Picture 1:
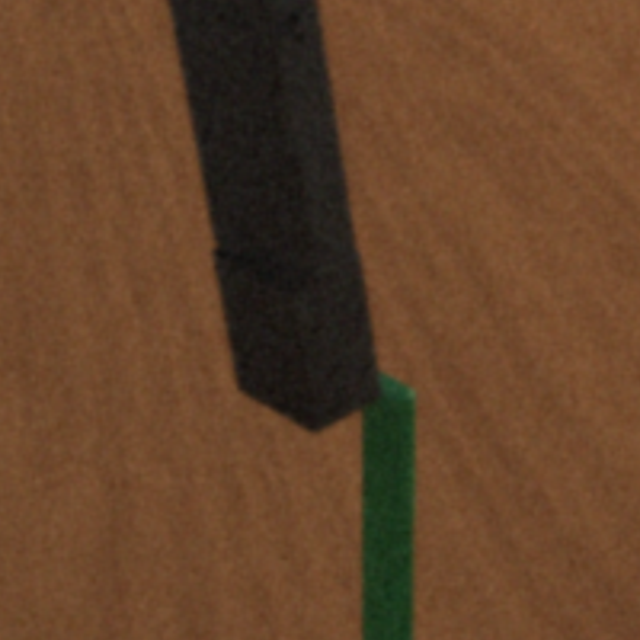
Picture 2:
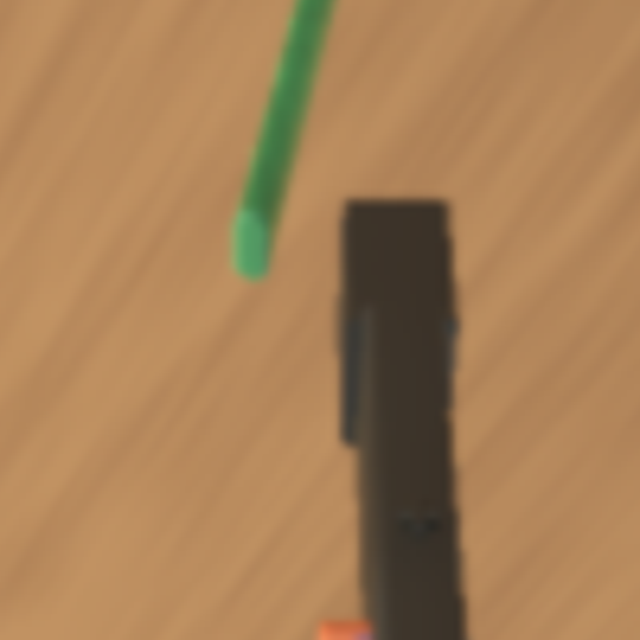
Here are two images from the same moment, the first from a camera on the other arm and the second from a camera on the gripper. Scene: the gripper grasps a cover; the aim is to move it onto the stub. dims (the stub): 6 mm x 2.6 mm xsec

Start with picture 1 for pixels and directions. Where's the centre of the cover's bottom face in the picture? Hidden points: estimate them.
[309, 394]
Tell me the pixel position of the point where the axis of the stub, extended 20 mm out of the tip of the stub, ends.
[389, 168]
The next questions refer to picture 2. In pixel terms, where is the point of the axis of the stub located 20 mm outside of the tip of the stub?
[205, 421]
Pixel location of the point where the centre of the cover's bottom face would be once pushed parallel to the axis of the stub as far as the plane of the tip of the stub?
[397, 234]
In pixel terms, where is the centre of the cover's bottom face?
[392, 261]
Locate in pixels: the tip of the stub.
[251, 249]
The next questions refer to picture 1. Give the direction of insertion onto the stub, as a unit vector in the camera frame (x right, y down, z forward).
[0.02, 0.94, 0.35]
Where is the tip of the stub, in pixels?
[388, 382]
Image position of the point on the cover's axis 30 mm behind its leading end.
[252, 65]
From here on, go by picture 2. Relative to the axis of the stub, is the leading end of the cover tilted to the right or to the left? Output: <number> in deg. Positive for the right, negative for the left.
-9
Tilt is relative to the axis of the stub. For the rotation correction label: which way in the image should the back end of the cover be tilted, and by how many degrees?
Left, 9°
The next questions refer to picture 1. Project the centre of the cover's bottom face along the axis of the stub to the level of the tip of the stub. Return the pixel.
[310, 429]
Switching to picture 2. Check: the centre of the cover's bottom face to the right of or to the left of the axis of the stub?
Right
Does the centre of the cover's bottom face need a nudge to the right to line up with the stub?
No
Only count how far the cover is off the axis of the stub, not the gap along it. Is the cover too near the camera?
Yes
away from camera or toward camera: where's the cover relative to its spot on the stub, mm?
toward camera, 4.1 mm
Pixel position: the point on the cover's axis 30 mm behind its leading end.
[407, 553]
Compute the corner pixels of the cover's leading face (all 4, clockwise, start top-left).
[341, 195], [450, 196], [440, 323], [336, 322]
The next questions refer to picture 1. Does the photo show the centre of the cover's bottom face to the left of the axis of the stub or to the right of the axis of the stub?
Left
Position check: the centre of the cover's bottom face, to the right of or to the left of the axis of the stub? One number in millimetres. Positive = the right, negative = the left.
-6.7
